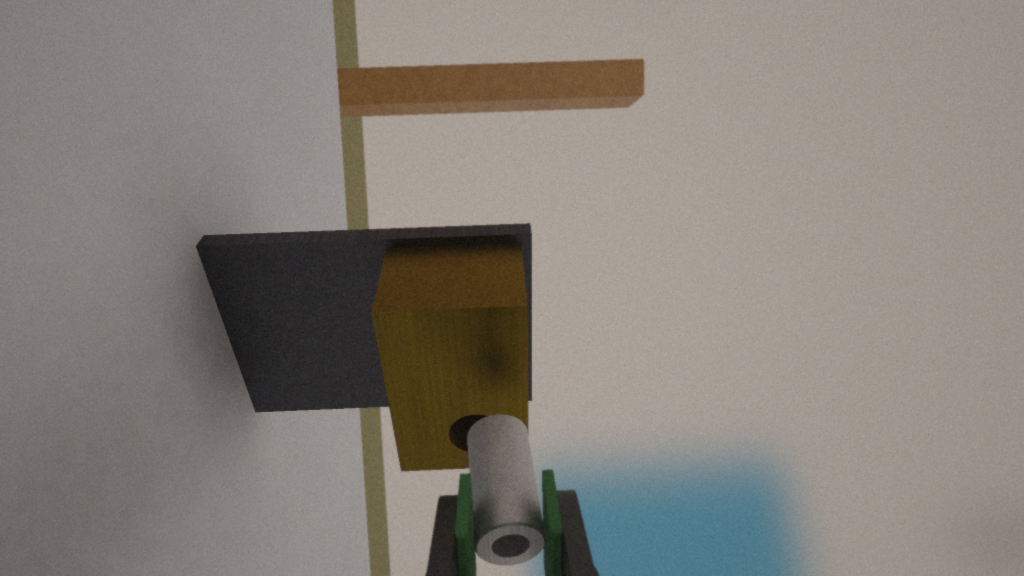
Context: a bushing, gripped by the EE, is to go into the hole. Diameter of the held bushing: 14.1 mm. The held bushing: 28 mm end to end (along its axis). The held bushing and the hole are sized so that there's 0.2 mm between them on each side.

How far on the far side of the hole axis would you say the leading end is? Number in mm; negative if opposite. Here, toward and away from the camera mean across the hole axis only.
-12.7
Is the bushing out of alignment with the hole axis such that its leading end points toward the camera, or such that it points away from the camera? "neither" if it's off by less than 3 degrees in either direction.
neither
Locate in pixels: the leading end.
[497, 436]
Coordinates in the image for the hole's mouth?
[476, 434]
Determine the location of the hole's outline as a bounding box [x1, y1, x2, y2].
[448, 414, 504, 452]
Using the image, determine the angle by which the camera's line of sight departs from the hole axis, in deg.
48 degrees
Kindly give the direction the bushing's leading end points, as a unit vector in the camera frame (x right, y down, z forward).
[-0.11, -0.57, 0.82]
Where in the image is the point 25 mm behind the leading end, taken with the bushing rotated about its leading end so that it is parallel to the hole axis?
[500, 531]
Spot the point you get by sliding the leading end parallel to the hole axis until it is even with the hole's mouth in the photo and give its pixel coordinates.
[496, 398]
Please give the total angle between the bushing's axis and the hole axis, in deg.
4 degrees
